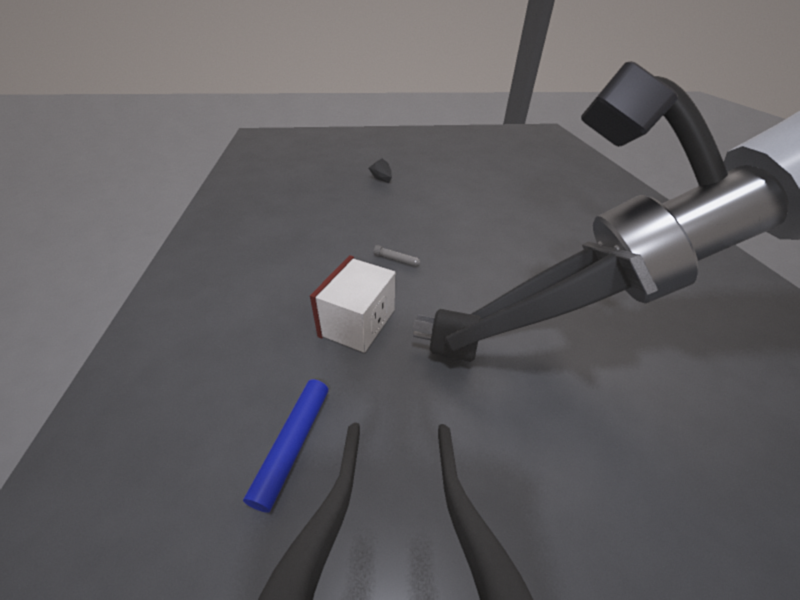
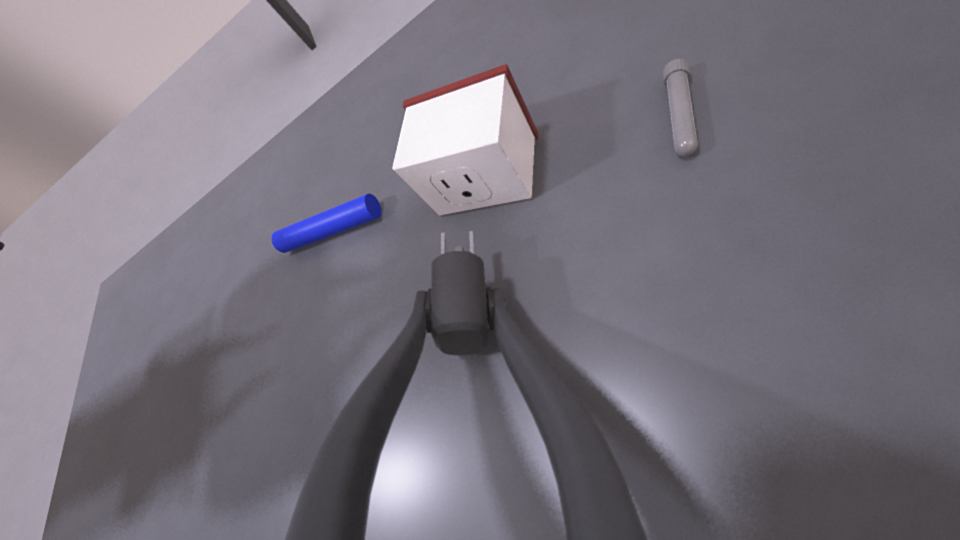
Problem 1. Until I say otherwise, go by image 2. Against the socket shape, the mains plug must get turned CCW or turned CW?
CCW
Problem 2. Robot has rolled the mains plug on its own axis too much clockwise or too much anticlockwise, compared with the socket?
clockwise
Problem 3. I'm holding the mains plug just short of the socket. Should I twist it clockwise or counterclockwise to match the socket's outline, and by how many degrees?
Counterclockwise, 24.2 degrees.
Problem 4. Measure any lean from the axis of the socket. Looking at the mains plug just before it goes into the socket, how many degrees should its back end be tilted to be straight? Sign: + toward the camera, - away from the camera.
-6.1°
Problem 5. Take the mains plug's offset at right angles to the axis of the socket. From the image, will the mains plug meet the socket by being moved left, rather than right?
Yes
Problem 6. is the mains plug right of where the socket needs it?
yes
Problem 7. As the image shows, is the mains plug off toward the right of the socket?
Yes
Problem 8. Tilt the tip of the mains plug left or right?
Right
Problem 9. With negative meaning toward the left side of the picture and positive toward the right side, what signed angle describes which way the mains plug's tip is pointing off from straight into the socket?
-7.7°
